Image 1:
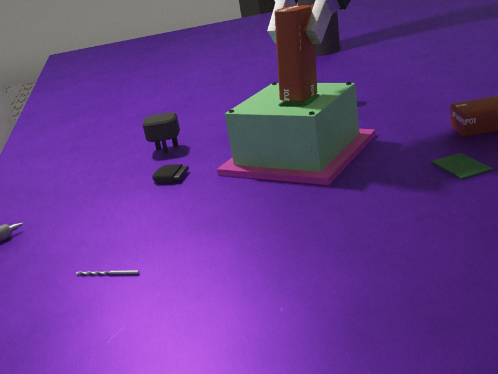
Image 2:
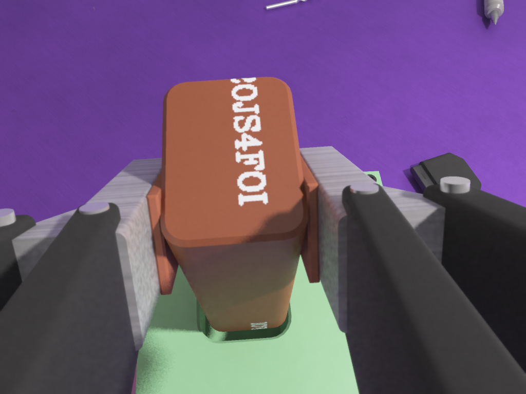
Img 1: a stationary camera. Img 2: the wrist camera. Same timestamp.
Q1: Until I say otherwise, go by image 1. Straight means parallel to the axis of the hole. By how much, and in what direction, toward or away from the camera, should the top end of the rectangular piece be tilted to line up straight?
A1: 3° toward the camera
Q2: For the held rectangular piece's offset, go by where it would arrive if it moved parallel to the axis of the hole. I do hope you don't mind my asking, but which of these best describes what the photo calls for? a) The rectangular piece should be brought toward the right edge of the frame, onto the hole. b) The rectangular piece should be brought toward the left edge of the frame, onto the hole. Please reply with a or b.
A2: a
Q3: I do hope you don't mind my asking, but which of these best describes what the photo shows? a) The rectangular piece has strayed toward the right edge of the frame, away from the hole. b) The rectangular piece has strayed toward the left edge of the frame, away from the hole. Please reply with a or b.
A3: b
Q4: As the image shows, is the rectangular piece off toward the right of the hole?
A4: No
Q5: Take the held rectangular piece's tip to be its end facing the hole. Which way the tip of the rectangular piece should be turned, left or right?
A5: It should be turned to the right.
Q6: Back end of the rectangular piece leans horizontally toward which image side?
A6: Right
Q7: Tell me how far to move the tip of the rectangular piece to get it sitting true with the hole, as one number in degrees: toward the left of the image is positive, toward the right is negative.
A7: -4°
